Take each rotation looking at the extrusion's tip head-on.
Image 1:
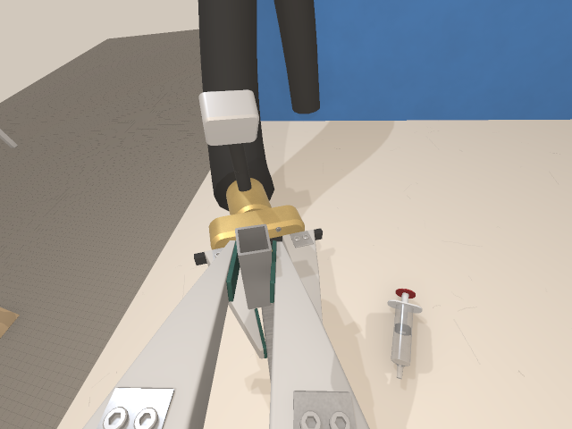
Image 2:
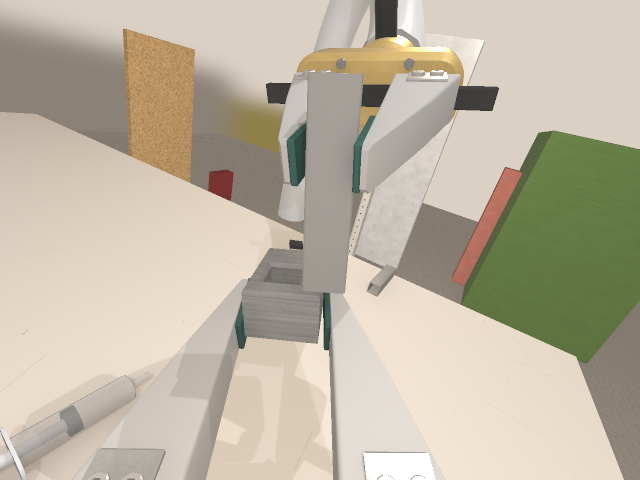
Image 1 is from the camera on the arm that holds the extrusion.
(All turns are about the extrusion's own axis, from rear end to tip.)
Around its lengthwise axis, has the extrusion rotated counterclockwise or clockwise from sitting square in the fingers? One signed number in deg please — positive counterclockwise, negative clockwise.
-12.5
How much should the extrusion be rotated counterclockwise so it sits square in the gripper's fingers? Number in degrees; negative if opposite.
12.5
